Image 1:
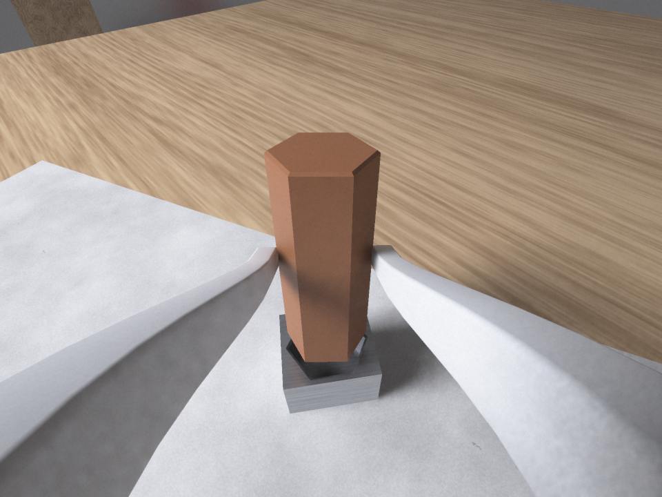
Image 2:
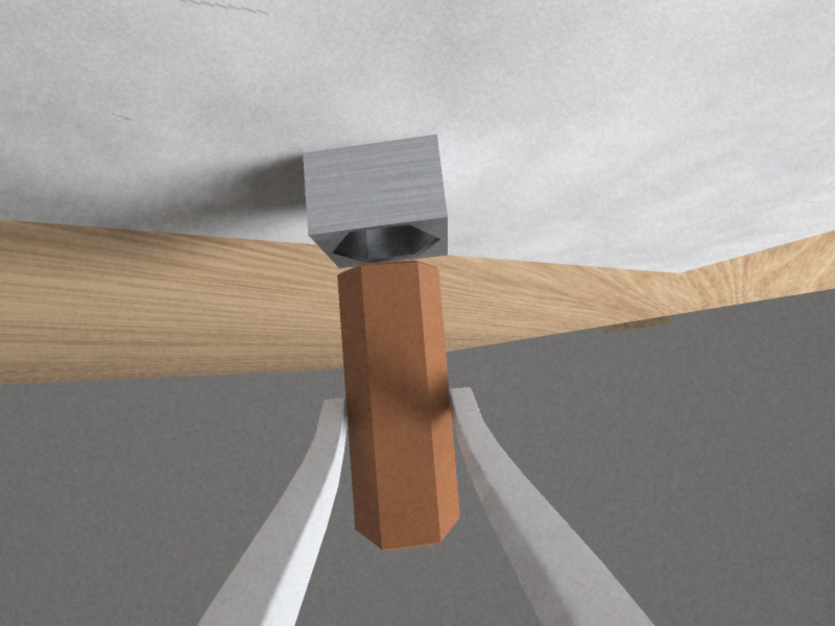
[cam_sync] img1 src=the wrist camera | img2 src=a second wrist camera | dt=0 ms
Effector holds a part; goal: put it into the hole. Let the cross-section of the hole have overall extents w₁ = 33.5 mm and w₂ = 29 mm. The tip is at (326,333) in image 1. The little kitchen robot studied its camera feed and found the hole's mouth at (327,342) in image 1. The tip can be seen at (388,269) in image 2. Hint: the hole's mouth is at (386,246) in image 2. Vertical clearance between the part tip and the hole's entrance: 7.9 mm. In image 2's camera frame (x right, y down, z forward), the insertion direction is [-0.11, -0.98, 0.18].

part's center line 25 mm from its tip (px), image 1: (325,290)
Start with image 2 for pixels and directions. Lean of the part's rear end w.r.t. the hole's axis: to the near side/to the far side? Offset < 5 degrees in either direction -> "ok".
far side
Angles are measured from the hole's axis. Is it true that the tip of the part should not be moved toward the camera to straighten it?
Yes
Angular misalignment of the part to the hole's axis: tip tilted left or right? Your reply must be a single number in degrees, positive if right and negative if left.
1
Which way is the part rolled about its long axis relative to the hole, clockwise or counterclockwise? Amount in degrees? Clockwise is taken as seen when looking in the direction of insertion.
8 degrees clockwise
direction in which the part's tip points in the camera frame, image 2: [-0.08, -0.99, 0.06]
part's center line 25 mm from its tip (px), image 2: (394,348)
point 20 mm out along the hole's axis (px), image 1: (325,316)
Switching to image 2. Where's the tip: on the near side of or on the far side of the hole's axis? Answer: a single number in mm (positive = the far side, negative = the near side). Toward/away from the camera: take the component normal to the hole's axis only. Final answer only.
0
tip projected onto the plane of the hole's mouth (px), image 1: (327,343)
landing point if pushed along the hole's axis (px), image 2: (386,245)
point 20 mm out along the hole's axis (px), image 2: (392,306)
